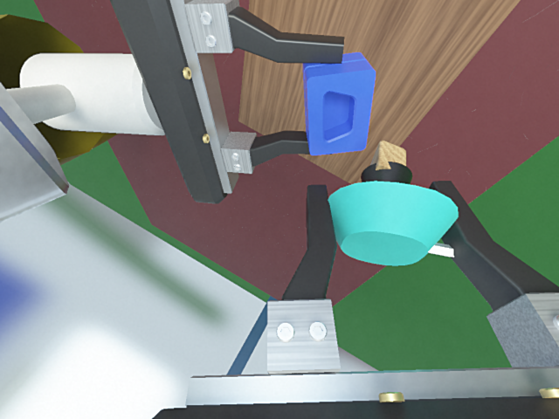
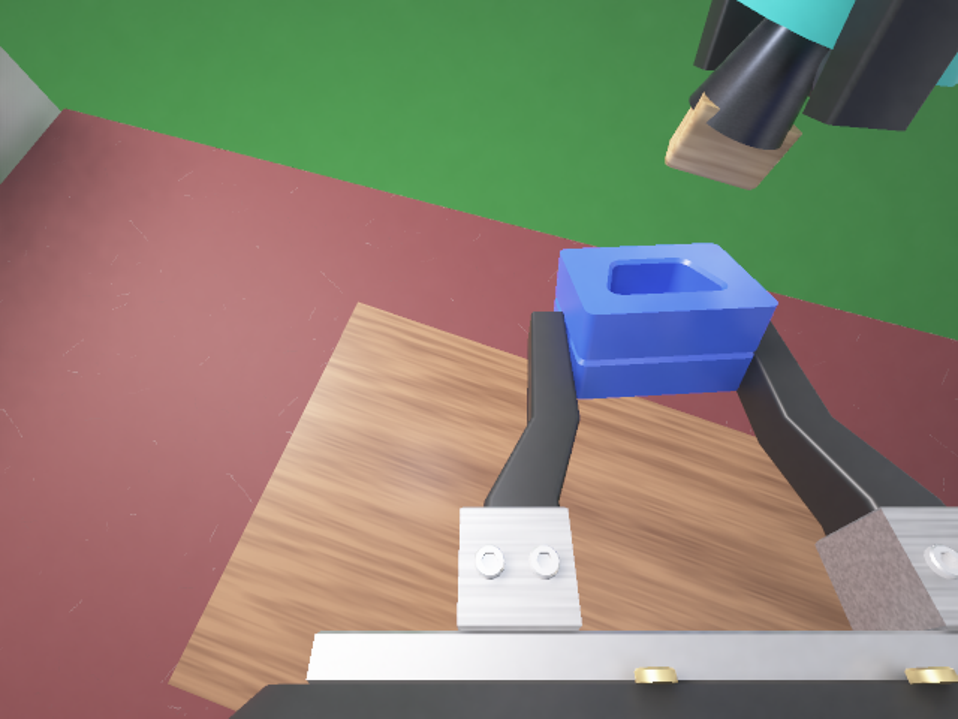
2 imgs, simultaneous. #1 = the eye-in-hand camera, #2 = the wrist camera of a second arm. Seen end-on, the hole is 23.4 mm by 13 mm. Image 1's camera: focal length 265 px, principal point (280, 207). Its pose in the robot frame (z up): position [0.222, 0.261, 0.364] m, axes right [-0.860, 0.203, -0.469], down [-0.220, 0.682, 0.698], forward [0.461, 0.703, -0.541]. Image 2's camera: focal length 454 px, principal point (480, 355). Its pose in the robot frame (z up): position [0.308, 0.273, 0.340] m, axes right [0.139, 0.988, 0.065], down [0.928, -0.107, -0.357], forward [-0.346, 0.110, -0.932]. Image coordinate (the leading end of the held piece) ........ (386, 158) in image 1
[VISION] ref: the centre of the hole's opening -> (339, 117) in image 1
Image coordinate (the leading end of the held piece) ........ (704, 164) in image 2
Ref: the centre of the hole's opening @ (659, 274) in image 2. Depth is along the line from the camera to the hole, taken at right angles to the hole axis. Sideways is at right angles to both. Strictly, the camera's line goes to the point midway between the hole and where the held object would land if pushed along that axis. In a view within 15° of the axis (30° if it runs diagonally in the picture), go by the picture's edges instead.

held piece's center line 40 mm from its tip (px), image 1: (381, 243)
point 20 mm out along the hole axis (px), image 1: (348, 141)
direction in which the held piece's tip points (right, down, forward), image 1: [0.23, -0.86, 0.46]
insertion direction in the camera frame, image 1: [-0.03, -0.71, 0.70]
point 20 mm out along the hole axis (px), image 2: (684, 179)
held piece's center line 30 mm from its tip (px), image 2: (817, 6)
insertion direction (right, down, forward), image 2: [0.01, 0.77, 0.63]
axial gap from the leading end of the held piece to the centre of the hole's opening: 17.0 mm
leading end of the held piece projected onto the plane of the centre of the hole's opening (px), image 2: (683, 236)
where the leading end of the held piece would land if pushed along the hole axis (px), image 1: (376, 138)
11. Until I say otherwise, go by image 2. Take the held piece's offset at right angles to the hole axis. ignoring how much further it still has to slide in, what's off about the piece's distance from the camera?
it's too far
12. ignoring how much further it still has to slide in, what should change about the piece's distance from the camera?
make it closer
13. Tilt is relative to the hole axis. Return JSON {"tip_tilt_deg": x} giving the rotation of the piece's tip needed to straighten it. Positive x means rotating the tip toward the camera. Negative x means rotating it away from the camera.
{"tip_tilt_deg": 8}
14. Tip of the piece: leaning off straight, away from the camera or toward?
Away
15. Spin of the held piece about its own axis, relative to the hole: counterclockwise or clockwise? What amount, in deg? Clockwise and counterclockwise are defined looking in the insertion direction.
clockwise, 5°
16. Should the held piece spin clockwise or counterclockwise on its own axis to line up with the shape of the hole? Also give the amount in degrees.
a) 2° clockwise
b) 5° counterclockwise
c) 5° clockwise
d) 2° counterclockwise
b
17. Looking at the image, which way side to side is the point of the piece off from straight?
Left
